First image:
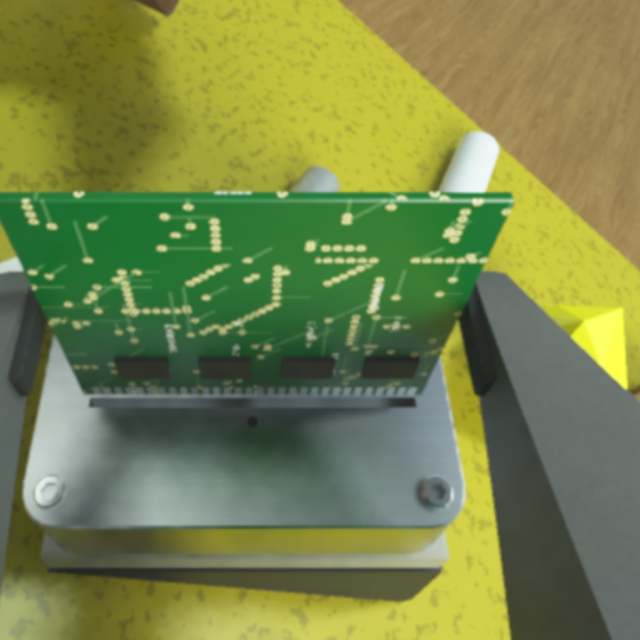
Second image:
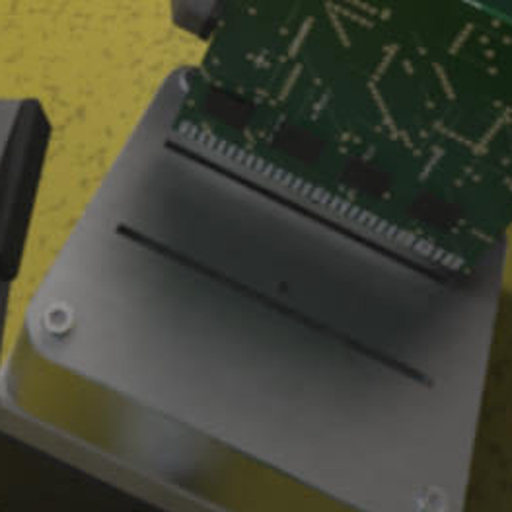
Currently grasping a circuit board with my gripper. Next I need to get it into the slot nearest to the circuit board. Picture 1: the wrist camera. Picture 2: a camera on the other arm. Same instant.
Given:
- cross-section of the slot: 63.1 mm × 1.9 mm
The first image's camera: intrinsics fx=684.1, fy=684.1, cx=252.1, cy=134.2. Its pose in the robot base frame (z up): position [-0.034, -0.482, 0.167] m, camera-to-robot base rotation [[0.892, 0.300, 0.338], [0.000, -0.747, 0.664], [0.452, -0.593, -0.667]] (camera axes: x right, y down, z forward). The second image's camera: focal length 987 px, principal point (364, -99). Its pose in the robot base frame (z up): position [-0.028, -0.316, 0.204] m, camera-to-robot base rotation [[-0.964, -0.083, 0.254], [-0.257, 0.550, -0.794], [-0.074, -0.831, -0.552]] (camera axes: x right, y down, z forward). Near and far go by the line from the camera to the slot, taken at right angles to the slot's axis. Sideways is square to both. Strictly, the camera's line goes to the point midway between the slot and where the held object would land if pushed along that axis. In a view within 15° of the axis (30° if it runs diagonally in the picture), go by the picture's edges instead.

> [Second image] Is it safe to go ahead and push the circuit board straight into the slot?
Yes. It's lined up and straight, so guide it straight in.
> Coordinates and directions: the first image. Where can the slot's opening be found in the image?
(252, 402)
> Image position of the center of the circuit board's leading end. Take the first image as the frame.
(252, 390)
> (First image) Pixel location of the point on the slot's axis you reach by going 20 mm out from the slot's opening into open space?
(252, 358)
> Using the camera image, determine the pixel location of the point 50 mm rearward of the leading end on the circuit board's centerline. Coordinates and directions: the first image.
(252, 245)
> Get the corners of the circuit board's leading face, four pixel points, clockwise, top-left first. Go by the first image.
(91, 386), (414, 386), (415, 395), (89, 395)
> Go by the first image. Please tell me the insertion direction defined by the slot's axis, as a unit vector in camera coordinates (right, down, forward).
[0.00, 0.66, 0.75]
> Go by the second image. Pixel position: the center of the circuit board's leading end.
(319, 199)
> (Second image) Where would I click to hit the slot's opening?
(309, 214)
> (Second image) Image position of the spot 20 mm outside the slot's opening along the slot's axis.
(346, 158)
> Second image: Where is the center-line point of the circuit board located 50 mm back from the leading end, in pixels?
(426, 36)
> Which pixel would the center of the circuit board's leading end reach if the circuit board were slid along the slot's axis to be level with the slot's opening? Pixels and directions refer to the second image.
(309, 214)
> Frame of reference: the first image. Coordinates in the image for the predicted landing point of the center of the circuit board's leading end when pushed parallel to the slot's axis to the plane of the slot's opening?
(252, 402)
